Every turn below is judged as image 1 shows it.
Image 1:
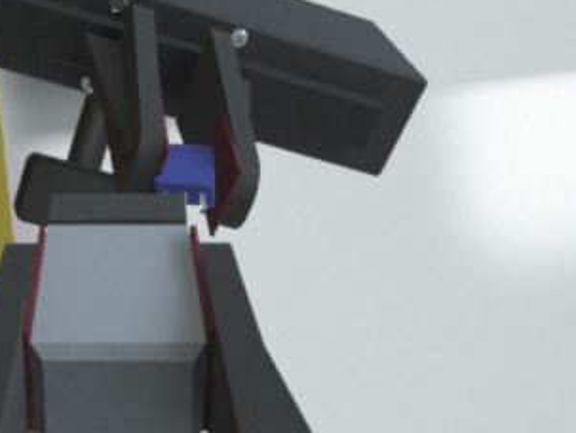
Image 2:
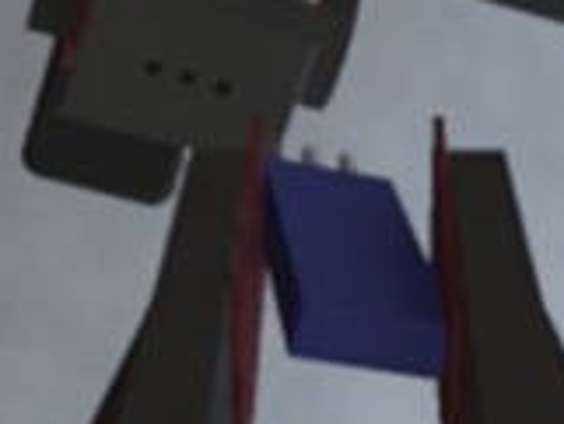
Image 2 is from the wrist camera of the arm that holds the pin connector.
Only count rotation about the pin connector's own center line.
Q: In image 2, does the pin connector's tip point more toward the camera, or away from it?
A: away
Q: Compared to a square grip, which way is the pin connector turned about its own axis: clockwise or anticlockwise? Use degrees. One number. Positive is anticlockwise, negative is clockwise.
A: 15
